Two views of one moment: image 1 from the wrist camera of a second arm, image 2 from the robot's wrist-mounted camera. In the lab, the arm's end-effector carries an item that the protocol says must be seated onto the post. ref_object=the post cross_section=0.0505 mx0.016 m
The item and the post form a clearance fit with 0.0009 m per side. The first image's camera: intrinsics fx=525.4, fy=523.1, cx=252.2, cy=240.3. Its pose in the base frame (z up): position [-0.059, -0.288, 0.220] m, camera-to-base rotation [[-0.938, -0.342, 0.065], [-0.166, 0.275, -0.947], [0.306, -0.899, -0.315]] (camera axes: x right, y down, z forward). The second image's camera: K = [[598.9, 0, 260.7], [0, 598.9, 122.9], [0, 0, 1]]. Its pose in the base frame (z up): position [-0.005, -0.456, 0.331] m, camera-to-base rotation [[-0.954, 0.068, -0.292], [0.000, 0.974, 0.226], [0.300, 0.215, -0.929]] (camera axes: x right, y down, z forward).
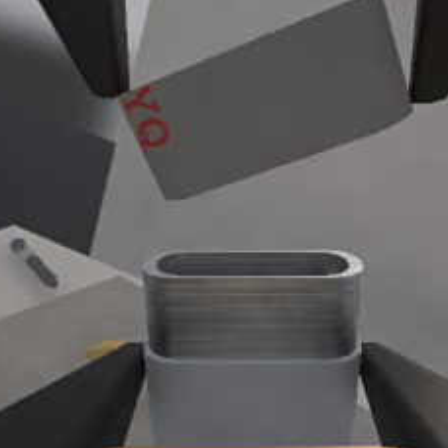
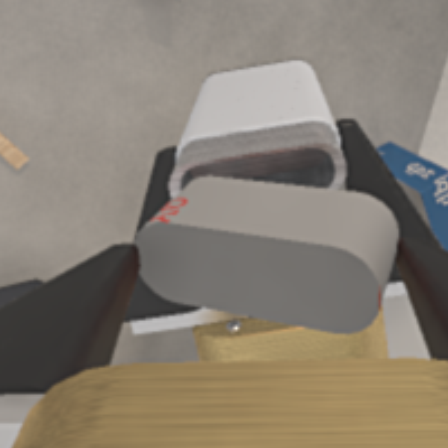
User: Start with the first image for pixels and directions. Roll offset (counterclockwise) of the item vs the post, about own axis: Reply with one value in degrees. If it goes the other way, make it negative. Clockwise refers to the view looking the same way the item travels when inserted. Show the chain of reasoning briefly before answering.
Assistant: Across its leading end, its midline runs from (167, 194) to (411, 108)
Matched to the post, that would run from (164, 198) to (408, 105)
So it's rolled about 7° clockwise
Final answer: -7
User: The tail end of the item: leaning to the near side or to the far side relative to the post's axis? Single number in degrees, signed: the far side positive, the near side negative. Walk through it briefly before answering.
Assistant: If it were straight, the item would be seen about 79° from end-on
It's seen about 78° from end-on
Its tail end leans 79 - 78 = 1° to the near side, so its leading end points to the far side
Final answer: -1
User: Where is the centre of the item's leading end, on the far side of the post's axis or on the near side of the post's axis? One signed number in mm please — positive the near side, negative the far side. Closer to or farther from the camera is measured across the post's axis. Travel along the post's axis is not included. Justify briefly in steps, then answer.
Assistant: The first image: leading end at (282, 153), post at (252, 263)
The second image: leading end at (283, 221), post at (257, 179)
Let g be the gap along the axis, d the offset away from the first image's camera, and s the offset to the right in the first image
s ≈ 6.3 mm
In the first image it looks 23.3 mm out along the axis: 0.92 g + 0.39 d - 0.01 s = 23.3
In the second image it looks 10.1 mm out along the axis: 0.38 g - 0.91 d - 0.14 s = 10.1
Solving: g = 25.9 mm, d = -1.2 mm
Final answer: +1.2
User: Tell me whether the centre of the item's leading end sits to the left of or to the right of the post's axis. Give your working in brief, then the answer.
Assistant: Leading end at (282, 153), post at (252, 263)
Gap along the axis ≈ 25.8 mm
Pushed straight on, it lands at (280, 265)
Its miss has a component of 27.5 px right
Scale that way ≈ 4.35 px/mm
Offset = 27.5 / 4.35 = 6.3 mm
Final answer: Right
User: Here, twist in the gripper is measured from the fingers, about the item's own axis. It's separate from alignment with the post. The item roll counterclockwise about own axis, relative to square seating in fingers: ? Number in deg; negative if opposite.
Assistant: +2
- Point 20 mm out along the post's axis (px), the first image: (252, 178)
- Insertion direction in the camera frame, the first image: [0.00, 0.94, 0.35]
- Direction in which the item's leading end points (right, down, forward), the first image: [0.36, 0.87, 0.34]
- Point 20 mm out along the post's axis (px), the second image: (257, 210)
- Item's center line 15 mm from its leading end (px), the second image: (261, 255)
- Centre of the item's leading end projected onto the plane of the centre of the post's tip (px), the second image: (280, 180)
